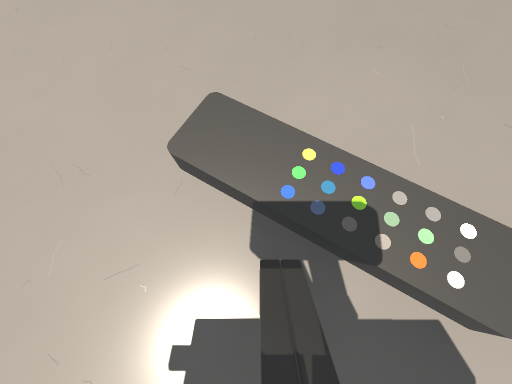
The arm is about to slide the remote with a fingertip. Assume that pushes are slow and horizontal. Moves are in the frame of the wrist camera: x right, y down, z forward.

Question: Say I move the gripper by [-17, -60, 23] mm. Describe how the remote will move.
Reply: It slides, and turns clockwise by about 20° (seen from above).

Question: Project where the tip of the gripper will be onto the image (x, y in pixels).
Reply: [245, 154]

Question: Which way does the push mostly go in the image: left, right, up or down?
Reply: up

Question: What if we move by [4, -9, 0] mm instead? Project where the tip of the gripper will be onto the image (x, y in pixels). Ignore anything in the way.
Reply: [288, 258]
